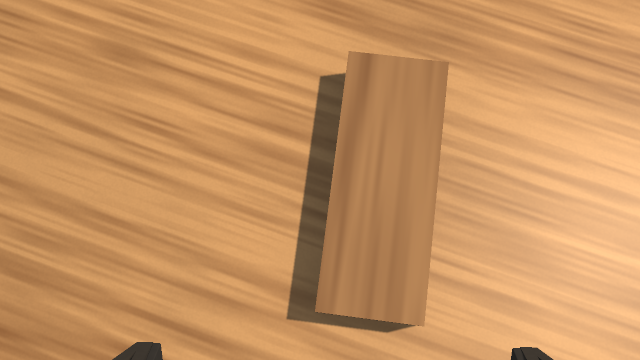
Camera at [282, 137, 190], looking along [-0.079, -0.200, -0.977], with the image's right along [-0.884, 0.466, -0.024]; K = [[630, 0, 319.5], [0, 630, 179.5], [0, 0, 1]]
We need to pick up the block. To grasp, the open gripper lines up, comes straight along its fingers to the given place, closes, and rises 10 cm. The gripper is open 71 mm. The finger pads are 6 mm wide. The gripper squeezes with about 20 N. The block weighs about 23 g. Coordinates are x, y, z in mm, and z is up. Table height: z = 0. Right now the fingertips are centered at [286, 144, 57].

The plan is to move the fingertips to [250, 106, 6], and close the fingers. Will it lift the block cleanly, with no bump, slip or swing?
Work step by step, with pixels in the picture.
Open fingertips: [264, 172] and [501, 174]
Their height above the table: 6 mm
Way in: clear.
The fingers overlap it by 15 mm from their tips.
Width at the pads: 30 mm
Once gripped, the pads press on it about 5° from head-on.
Weight: about 23 g
Center of mass: [382, 187]
The pads can hold that.
Answer: Yes.

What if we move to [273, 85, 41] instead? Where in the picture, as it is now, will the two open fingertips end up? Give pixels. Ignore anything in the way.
[129, 110] and [413, 111]

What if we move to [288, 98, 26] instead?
[114, 196] and [379, 198]
